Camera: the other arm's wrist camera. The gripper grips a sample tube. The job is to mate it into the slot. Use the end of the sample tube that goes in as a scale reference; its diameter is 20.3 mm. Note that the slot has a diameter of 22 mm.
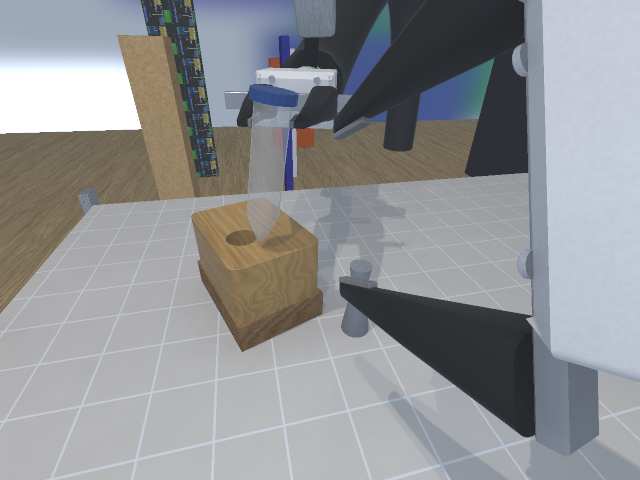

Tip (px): (260, 239)
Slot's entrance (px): (241, 237)
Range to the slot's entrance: 23.3 cm
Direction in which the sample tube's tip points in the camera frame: [-0.17, 0.84, 0.52]
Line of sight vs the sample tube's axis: 57 degrees
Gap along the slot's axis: 6.7 mm
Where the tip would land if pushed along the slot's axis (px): (261, 247)
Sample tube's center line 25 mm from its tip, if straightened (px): (257, 204)
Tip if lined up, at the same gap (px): (240, 229)

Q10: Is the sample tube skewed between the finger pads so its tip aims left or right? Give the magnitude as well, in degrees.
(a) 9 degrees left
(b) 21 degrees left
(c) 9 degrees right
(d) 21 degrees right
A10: a

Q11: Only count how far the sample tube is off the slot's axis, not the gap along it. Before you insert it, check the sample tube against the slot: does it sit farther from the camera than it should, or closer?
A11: Closer

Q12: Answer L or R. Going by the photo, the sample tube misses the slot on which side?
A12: R

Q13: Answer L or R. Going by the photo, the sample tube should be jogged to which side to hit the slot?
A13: L

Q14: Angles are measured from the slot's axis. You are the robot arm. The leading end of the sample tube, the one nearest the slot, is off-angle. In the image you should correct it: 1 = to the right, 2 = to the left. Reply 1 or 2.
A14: 1

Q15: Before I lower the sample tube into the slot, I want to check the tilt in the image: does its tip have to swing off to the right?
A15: Yes

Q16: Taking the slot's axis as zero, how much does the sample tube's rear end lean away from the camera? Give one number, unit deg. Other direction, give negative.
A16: -3

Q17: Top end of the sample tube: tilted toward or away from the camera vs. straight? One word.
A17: toward
